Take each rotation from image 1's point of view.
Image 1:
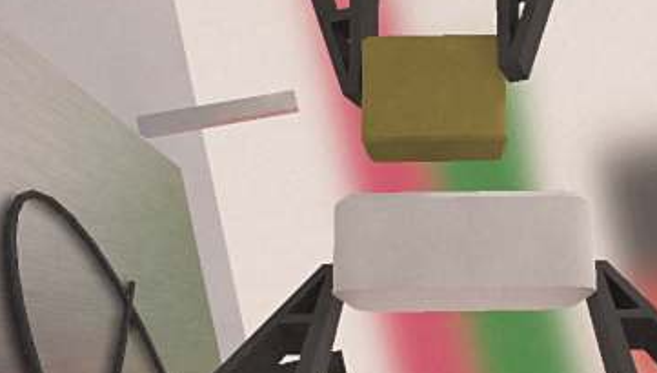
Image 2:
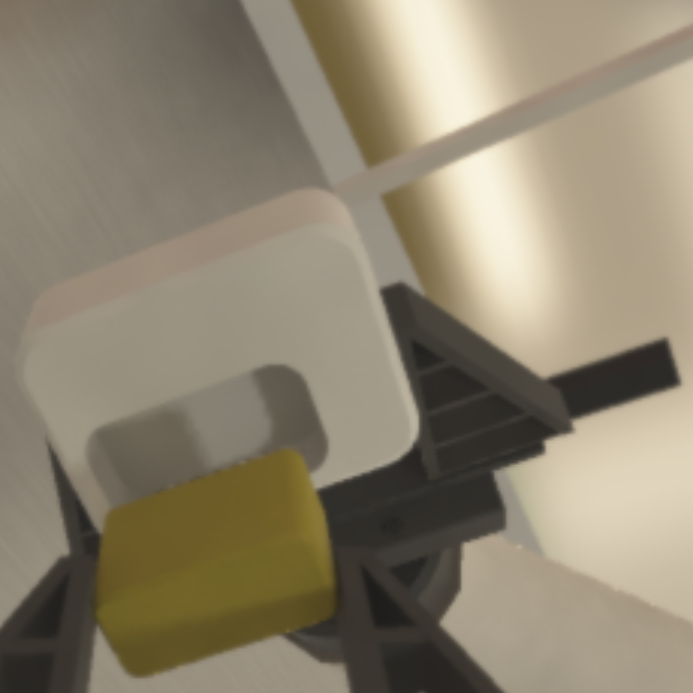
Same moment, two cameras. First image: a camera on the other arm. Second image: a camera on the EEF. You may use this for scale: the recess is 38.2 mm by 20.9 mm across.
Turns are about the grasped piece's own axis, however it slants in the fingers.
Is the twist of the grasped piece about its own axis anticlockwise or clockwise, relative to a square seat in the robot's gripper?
Clockwise
